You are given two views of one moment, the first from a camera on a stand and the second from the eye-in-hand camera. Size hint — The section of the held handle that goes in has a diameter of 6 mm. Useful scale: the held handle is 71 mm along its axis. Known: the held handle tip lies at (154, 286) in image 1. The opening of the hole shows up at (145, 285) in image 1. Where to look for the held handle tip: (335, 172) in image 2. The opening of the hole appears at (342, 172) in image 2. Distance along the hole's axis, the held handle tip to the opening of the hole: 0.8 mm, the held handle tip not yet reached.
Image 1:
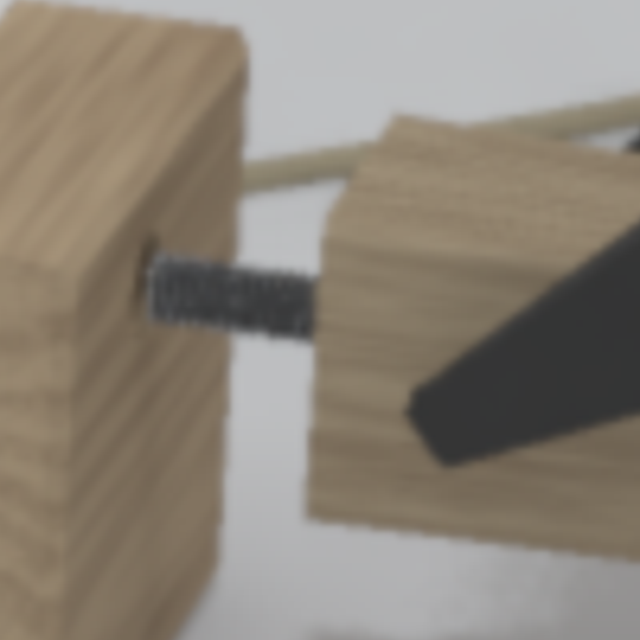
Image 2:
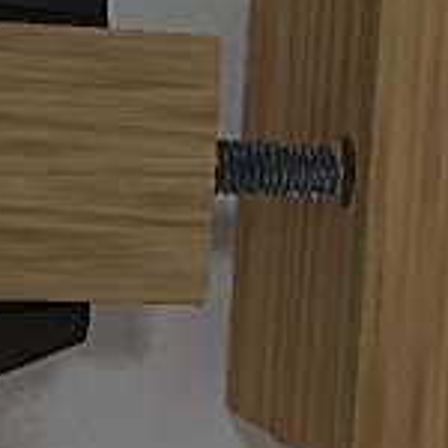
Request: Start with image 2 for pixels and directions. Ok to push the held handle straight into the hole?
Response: Yes. It's lined up and straight, so push it straight in.
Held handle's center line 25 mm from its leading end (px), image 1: (462, 331)
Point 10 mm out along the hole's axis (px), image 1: (267, 302)
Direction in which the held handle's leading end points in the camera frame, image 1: [-0.95, -0.15, 0.27]
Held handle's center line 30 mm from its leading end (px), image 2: (35, 157)
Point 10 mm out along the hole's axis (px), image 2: (248, 168)
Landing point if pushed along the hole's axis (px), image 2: (342, 172)
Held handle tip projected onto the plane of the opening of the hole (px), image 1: (145, 285)
